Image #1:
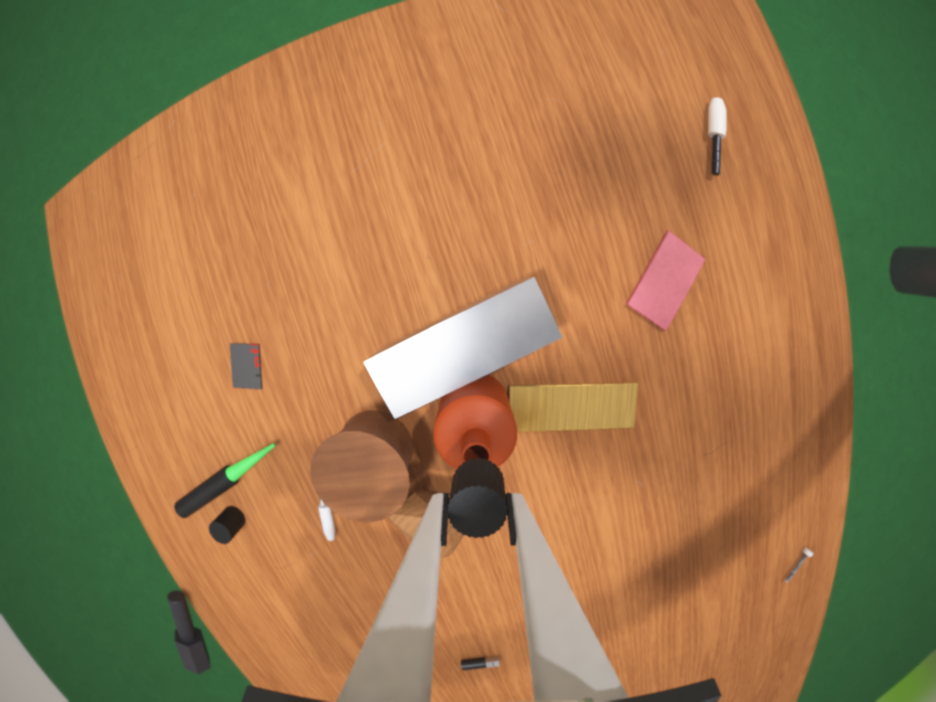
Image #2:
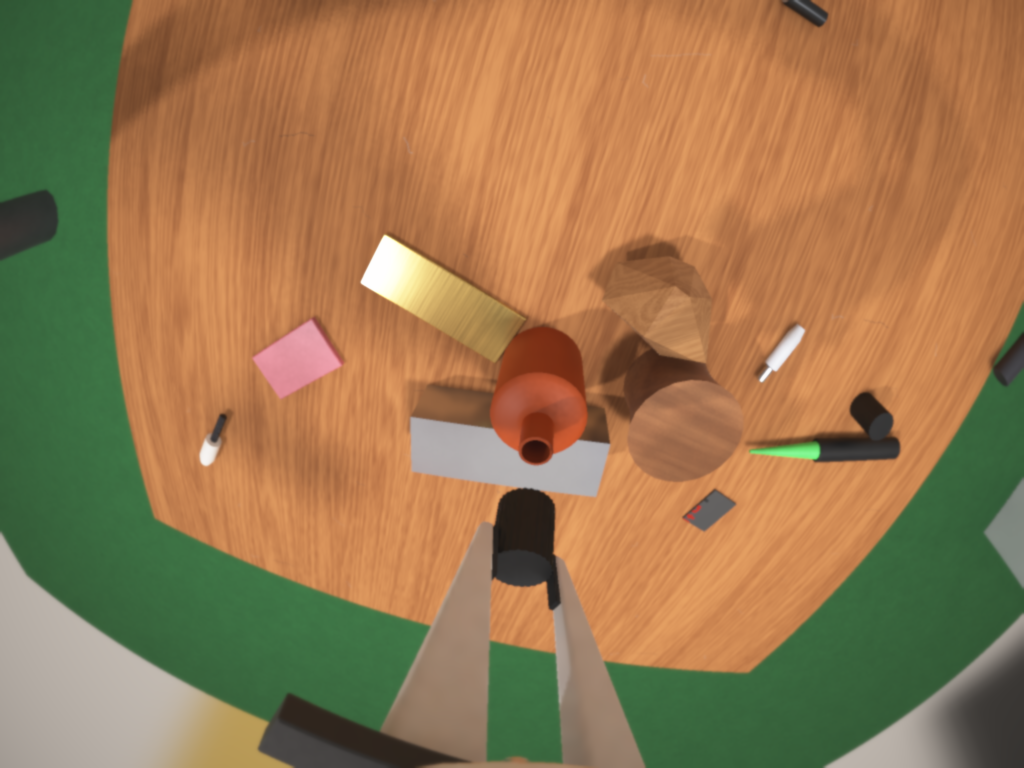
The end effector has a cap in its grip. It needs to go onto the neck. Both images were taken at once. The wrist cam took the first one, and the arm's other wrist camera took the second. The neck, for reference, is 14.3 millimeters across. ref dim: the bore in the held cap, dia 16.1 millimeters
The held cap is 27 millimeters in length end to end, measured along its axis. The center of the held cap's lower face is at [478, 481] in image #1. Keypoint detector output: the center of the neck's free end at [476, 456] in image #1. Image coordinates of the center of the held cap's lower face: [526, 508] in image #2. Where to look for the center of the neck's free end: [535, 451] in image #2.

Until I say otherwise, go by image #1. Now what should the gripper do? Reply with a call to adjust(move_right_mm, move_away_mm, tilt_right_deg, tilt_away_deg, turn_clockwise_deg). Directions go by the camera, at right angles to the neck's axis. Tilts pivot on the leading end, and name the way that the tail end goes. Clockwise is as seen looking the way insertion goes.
adjust(-0.3, 2.7, 2, 4, 0)

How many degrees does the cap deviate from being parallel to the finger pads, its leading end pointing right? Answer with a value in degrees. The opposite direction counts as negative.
+2
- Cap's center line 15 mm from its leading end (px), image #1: [477, 497]
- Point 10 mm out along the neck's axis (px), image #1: [476, 465]
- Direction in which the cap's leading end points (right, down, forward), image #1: [0.03, -0.10, 0.99]
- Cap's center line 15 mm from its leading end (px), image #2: [523, 540]
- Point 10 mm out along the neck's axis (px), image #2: [534, 466]
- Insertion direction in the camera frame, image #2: [0.09, -0.46, 0.88]
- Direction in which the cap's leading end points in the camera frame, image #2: [0.10, -0.53, 0.84]
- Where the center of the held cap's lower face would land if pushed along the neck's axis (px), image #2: [531, 456]
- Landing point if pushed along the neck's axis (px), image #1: [476, 451]

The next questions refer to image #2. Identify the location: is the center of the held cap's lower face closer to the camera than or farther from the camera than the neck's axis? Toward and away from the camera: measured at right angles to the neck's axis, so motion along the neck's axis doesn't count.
Farther

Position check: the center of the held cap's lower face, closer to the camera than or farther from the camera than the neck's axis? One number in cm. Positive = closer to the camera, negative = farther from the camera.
-0.23
